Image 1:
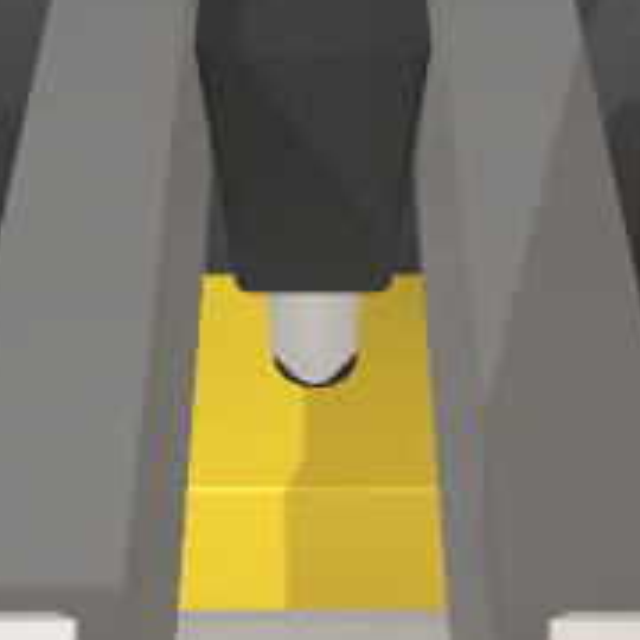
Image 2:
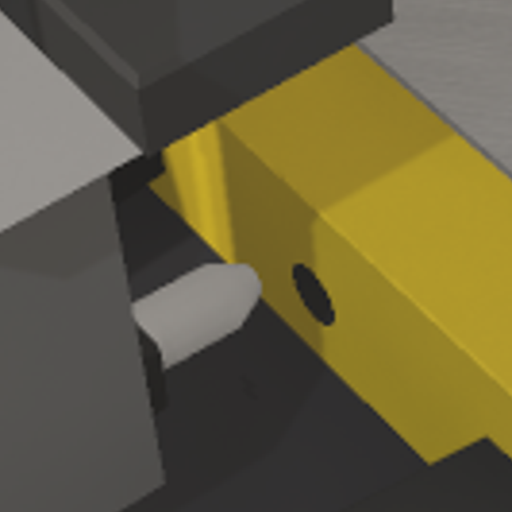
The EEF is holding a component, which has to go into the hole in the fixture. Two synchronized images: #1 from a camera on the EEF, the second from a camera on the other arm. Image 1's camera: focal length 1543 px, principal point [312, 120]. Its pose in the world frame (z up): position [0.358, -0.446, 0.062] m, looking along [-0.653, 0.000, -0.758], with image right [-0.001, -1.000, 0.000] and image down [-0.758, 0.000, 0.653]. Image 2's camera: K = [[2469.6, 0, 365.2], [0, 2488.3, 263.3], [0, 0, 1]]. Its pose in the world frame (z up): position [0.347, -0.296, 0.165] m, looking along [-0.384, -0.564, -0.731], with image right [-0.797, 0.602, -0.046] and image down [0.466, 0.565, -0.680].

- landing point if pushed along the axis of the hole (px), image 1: [313, 422]
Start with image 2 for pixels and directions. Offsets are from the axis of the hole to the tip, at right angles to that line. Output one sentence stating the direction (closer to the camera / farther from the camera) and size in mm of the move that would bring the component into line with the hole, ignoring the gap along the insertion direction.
Move it 6 mm farther from the camera.
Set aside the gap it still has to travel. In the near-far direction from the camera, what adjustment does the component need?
Move it farther from the camera.
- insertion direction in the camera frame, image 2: [0.80, -0.47, 0.38]
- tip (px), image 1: [313, 366]
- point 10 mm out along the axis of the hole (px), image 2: [236, 339]
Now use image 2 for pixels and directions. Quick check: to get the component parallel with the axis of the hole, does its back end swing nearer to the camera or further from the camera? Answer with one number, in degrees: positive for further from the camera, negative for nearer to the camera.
2
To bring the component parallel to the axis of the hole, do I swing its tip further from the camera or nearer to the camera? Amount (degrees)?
2° nearer
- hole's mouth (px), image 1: [315, 355]
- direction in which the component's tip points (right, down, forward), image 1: [0.00, 0.73, 0.68]
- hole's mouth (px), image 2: [313, 294]
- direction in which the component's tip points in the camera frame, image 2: [0.80, -0.44, 0.41]
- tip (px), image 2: [252, 279]
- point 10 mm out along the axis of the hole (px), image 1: [315, 278]
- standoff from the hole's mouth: 7 mm
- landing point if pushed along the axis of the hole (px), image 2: [309, 246]
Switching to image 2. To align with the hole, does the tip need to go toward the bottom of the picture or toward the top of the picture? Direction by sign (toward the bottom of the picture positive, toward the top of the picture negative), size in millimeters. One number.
5
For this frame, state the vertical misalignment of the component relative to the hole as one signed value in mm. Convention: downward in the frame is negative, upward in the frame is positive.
+5 mm
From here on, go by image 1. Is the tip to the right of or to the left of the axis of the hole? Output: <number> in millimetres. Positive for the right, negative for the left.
0
